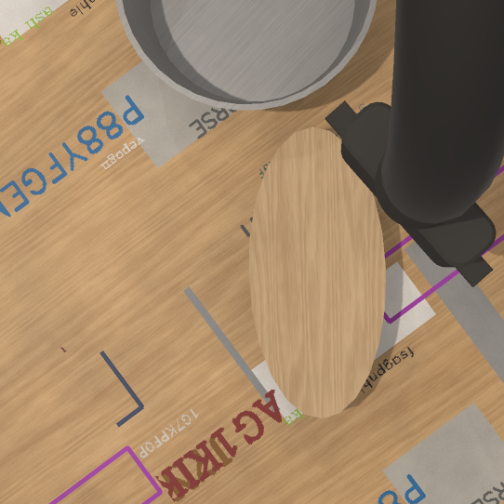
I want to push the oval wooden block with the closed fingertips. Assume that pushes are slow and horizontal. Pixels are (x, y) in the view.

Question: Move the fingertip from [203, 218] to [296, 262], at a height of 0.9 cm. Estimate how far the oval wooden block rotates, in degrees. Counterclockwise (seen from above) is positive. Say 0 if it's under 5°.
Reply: 0
